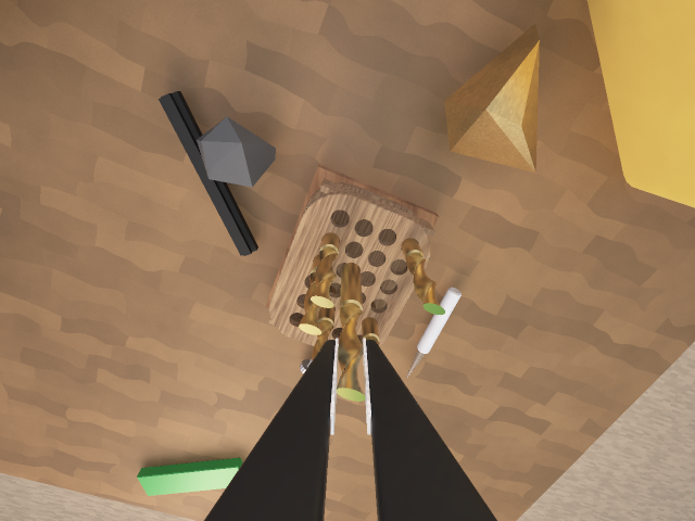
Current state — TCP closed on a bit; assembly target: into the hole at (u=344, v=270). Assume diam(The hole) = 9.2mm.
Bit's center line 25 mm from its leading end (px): (351, 297)
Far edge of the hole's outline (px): (344, 278)
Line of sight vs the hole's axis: 26°
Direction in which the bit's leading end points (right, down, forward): [0.00, -0.41, 0.91]
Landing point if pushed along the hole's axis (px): (351, 256)
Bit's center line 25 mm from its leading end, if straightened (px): (351, 297)
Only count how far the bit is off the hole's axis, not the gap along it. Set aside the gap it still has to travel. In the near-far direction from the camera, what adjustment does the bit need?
Move it farther from the camera.
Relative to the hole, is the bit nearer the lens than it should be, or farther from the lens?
Nearer
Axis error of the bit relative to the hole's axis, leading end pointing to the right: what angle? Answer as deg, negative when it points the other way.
0
